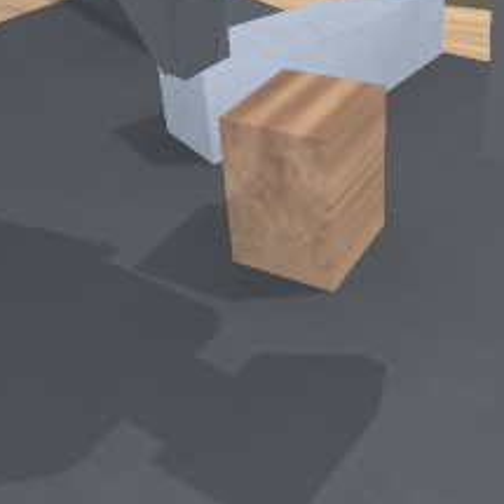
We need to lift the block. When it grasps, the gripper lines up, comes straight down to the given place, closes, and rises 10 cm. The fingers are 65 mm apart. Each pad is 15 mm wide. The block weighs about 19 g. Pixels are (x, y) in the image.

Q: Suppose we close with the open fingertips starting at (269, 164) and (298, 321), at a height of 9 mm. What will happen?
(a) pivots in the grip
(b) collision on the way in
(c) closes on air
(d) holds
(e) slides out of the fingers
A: d
